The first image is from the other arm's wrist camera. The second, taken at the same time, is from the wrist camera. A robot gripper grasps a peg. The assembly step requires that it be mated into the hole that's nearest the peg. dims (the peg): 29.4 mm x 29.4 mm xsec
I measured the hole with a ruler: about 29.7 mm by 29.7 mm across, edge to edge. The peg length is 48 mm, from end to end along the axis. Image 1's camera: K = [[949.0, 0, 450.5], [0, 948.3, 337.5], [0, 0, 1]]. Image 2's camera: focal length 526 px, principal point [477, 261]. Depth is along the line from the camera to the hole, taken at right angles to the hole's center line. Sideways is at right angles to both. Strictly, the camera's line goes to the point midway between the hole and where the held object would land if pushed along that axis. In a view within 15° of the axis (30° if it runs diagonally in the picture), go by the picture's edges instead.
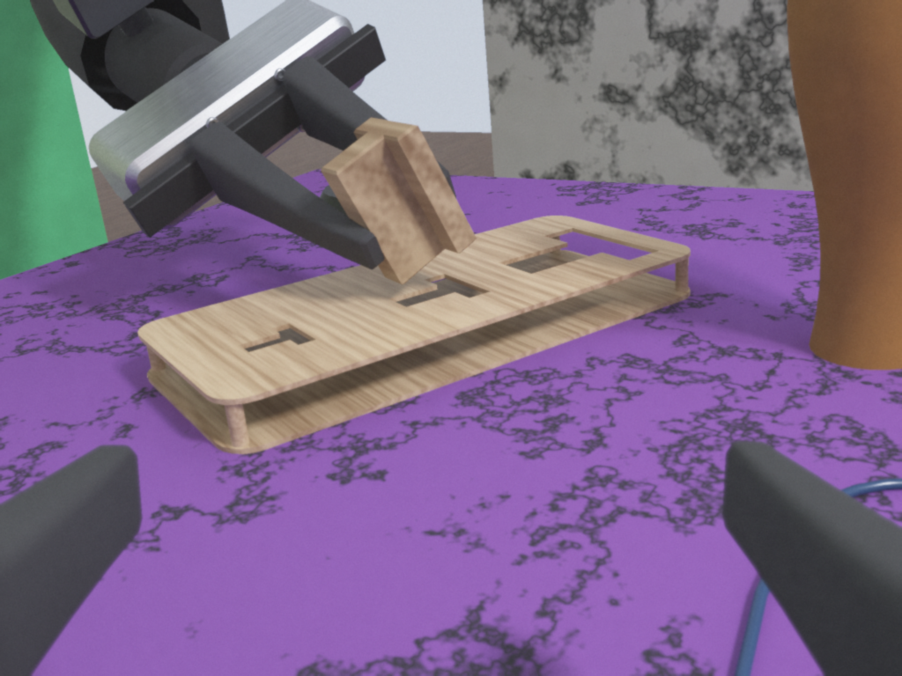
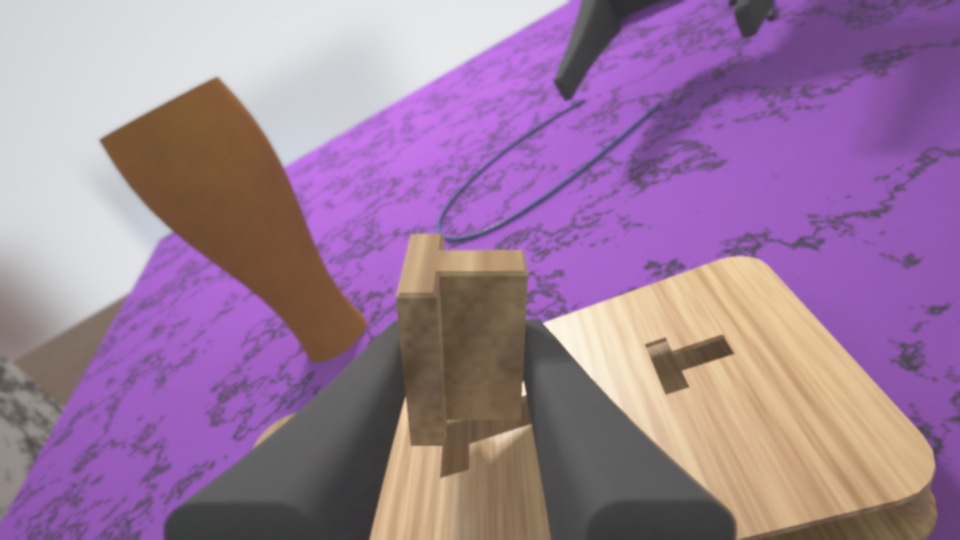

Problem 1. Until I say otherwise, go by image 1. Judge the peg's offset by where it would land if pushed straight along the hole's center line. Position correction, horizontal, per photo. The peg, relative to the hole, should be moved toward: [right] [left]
Right
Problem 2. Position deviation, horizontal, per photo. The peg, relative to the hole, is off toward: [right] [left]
Left
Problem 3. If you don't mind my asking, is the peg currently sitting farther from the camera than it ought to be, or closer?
farther
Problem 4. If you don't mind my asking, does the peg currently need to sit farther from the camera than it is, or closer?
closer
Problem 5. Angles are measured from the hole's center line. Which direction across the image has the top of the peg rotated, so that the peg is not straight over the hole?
Left
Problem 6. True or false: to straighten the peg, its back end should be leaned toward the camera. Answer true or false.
false
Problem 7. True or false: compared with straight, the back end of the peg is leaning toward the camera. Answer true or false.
true
